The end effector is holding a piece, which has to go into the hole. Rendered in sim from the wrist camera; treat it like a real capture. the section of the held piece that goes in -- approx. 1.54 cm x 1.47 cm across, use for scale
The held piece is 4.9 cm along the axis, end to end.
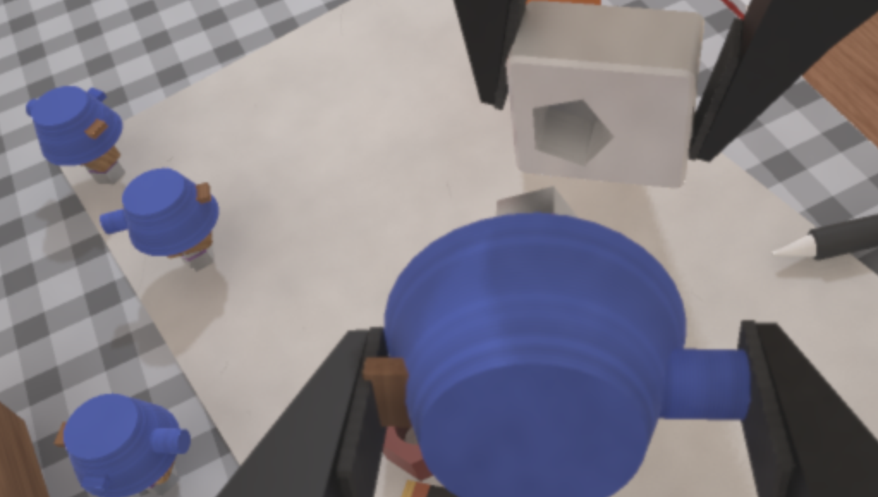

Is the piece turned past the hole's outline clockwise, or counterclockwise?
clockwise
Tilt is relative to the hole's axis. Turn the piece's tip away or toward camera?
toward
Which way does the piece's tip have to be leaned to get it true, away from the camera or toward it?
Toward
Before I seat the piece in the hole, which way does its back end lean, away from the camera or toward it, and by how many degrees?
Toward the camera, by 15.4 degrees.
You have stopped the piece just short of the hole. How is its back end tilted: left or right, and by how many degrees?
Right, 8.0°
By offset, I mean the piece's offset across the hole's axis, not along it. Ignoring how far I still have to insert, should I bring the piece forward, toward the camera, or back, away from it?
I should bring it back.
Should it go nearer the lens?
No
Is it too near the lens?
Yes
